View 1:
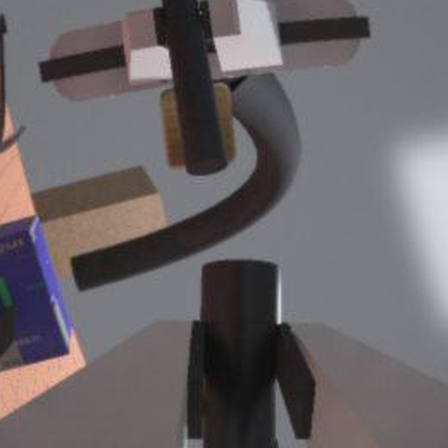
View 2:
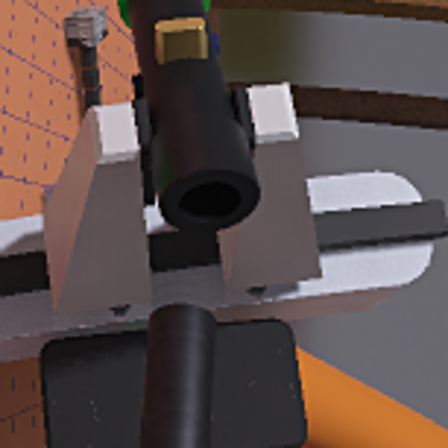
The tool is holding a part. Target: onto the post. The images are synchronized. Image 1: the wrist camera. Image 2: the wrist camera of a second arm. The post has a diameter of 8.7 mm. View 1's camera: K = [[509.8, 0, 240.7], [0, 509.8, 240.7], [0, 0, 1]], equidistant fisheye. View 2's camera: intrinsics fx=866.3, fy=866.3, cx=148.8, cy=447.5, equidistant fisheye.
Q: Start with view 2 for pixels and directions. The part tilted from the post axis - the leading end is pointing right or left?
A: right
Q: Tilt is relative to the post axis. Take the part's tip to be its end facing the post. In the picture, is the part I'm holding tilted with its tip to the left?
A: No
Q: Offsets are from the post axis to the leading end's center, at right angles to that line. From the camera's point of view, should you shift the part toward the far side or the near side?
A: The near side
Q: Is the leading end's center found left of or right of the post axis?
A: right
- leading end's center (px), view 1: (241, 267)
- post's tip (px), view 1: (207, 167)
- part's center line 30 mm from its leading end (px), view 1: (239, 427)
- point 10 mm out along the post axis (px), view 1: (215, 214)
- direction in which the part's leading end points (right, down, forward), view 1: [0.01, -0.97, 0.24]
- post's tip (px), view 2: (182, 321)
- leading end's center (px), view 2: (210, 202)
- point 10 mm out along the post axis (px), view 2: (185, 258)
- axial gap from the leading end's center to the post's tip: 21.8 mm
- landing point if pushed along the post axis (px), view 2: (205, 332)
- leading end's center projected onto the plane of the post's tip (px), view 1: (221, 160)
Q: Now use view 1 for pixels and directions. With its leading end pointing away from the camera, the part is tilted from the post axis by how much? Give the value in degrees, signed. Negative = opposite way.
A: +1
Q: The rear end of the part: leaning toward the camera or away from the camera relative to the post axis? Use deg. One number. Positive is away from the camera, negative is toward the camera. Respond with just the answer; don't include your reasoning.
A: -1
